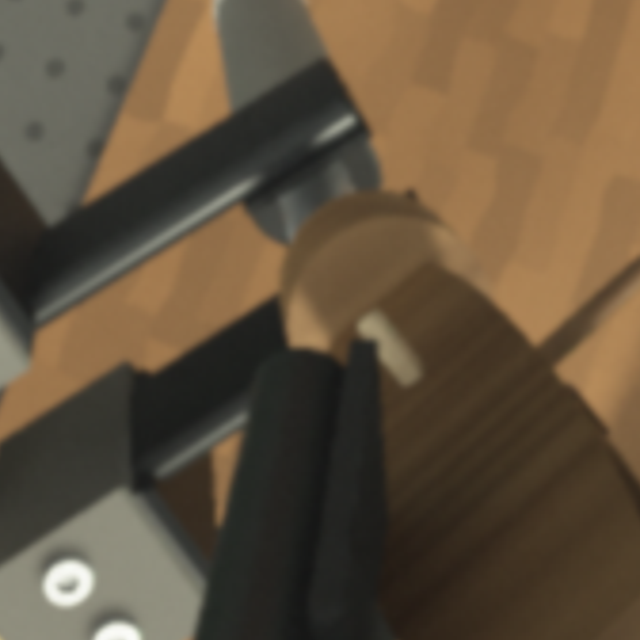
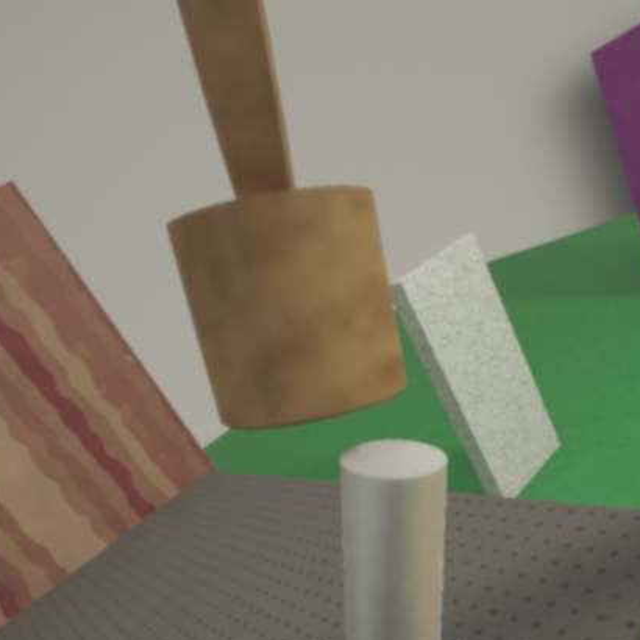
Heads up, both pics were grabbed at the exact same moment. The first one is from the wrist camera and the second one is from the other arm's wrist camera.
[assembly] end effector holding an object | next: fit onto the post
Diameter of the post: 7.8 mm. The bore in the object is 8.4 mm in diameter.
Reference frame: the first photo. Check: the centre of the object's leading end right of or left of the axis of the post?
right
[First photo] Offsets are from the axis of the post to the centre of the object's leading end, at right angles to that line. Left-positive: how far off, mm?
-2 mm
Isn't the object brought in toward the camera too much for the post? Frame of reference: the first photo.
Yes
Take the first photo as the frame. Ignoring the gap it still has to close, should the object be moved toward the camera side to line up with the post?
No
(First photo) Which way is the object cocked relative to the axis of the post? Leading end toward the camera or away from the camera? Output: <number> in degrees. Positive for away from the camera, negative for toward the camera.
11
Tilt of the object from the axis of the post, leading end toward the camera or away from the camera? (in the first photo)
away
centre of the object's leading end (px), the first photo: (371, 280)
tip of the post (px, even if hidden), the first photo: (364, 347)
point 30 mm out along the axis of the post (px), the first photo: (431, 562)
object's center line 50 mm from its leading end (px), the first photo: (495, 509)
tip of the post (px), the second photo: (393, 457)
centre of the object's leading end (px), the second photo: (315, 403)
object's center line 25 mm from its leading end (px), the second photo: (229, 25)
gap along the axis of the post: 3 mm
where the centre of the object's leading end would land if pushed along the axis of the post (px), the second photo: (317, 441)
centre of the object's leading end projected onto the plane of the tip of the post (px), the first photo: (365, 265)
